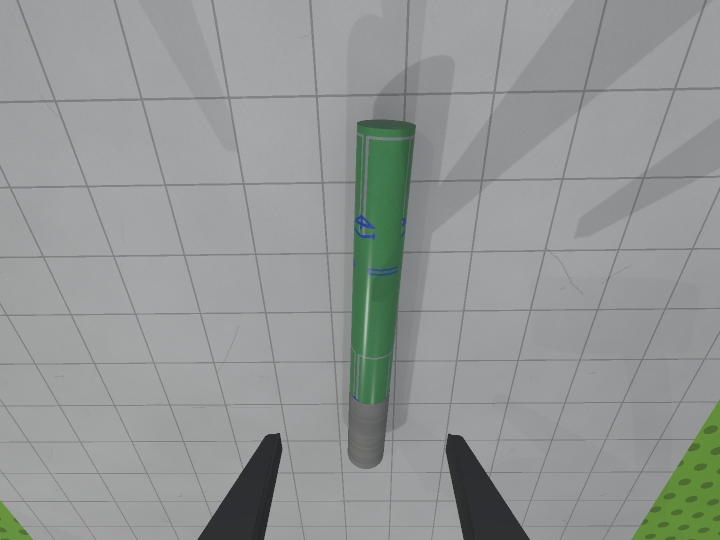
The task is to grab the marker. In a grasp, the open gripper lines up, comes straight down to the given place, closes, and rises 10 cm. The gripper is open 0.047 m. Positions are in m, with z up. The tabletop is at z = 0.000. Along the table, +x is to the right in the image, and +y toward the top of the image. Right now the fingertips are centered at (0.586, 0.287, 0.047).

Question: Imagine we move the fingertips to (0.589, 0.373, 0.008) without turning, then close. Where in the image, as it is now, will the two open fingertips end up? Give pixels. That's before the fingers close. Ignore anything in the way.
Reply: (290, 95) and (469, 95)

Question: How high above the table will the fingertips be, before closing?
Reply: 0.008 m

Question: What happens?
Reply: The fingers miss it, and close on air.
